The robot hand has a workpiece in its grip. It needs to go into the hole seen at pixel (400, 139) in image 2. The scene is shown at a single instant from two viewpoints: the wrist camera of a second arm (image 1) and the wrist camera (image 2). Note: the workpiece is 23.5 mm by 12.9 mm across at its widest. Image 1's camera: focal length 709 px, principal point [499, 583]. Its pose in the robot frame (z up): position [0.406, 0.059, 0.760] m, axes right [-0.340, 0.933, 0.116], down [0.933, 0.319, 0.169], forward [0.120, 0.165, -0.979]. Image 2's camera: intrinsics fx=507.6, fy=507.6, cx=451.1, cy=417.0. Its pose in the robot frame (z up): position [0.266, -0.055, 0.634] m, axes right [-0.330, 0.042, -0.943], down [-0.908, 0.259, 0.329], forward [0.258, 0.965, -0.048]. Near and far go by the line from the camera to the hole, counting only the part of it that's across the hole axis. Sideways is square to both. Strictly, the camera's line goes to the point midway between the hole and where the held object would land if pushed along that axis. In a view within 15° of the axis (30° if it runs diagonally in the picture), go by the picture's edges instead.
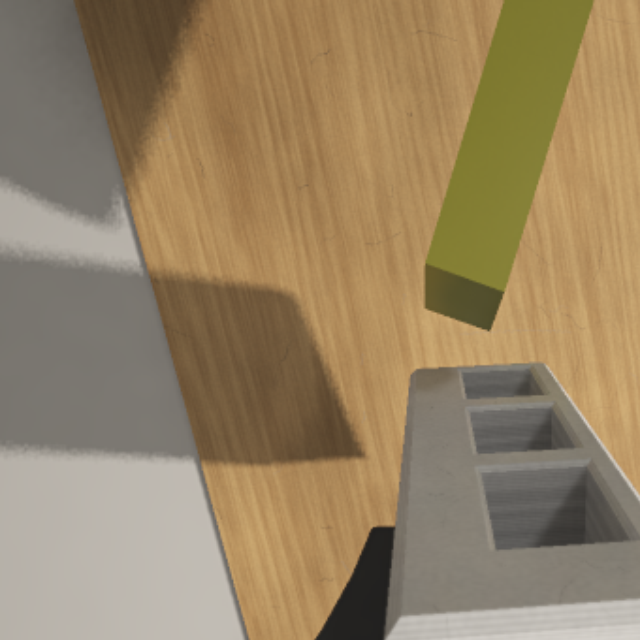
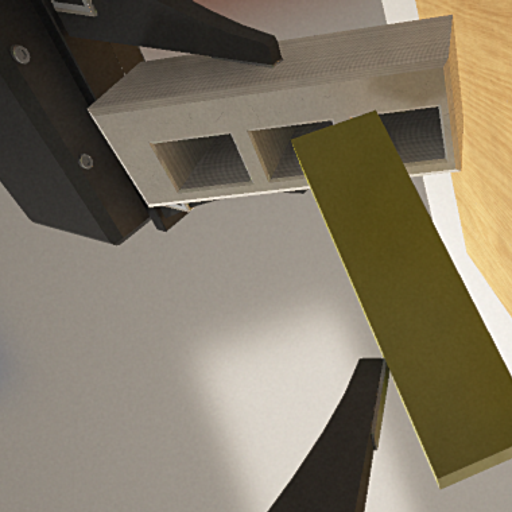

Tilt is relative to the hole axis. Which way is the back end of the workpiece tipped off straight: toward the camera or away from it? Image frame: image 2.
The back end is tipped away from the camera.
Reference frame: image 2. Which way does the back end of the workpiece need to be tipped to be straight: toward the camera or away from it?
The back end needs to be tipped toward the camera.
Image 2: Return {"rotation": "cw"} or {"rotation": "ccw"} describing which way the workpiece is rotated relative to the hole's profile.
{"rotation": "cw"}
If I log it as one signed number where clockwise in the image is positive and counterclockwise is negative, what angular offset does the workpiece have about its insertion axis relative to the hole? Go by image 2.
2°
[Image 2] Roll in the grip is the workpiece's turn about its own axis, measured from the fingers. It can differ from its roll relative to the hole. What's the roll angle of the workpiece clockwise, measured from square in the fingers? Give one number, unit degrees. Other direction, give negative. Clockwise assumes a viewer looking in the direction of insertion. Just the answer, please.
-1
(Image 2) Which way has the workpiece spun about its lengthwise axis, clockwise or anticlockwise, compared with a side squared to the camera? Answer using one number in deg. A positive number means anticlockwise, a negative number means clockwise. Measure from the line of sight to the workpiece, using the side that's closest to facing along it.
-8
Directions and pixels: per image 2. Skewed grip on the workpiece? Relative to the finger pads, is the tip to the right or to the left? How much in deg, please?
26° left
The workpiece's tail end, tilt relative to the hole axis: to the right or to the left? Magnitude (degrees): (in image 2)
31° right
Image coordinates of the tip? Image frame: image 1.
[460, 301]
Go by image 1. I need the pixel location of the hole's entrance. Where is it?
[500, 380]
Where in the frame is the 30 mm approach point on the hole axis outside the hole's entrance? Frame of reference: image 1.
[495, 211]
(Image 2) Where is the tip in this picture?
[339, 145]
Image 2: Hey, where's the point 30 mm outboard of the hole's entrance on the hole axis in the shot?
[389, 191]
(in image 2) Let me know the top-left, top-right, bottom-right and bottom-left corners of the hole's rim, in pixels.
[352, 118], [438, 107], [445, 159], [365, 168]
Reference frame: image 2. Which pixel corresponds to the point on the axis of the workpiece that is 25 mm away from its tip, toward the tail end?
[372, 214]
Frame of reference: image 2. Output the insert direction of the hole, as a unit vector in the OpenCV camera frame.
[0.03, -0.79, 0.61]
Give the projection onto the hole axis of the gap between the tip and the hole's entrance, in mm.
16.8
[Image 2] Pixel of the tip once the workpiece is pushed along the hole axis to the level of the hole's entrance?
[349, 118]
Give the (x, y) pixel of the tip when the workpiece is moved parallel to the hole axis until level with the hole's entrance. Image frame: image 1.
[466, 399]
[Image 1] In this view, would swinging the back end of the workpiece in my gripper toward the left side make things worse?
No
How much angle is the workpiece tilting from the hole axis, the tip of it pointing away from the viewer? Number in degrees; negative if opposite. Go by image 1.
-25
